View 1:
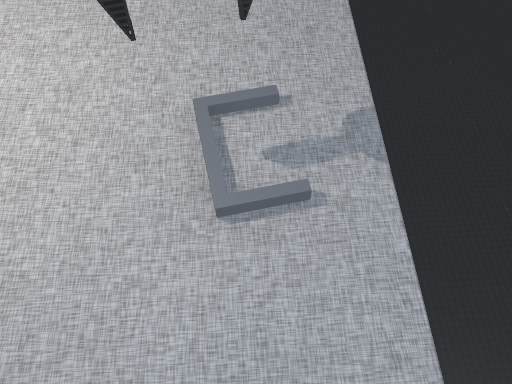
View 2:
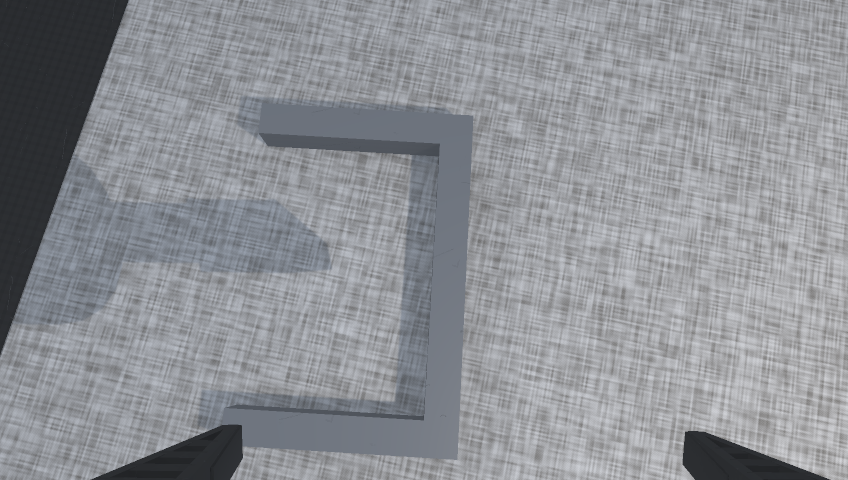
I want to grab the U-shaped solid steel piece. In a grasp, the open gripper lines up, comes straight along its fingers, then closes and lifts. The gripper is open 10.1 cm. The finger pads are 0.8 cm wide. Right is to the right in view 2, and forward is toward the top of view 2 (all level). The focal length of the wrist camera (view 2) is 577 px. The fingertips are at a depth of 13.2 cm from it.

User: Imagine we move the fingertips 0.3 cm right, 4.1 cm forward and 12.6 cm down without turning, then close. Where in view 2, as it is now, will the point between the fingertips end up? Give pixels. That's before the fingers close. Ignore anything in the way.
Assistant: [447, 309]

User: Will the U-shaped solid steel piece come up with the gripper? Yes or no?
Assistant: Yes
